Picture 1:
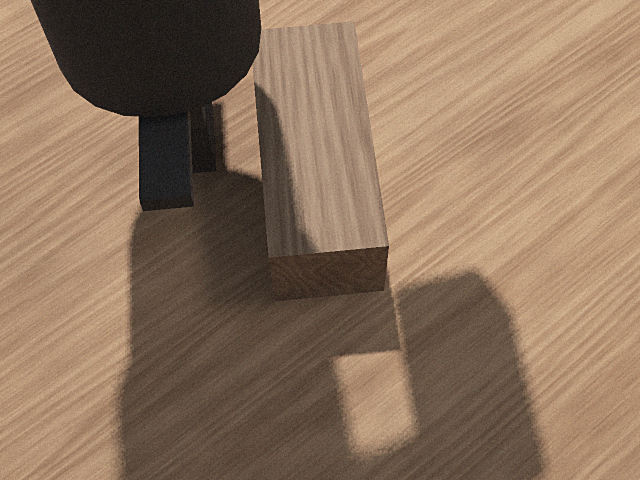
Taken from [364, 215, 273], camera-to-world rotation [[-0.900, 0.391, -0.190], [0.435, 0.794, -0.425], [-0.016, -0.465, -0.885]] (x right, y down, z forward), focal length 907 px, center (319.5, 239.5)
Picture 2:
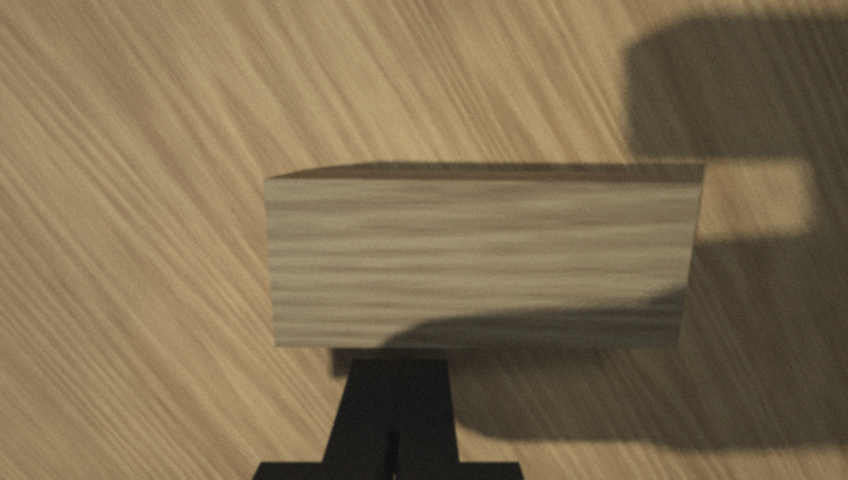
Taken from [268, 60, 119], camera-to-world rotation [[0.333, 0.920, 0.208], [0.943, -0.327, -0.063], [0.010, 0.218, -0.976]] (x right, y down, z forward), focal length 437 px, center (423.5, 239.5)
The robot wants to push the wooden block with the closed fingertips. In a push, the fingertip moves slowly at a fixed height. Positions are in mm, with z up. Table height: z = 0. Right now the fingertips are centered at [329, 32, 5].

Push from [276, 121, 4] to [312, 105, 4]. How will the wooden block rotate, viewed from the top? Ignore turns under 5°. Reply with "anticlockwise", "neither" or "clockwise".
clockwise
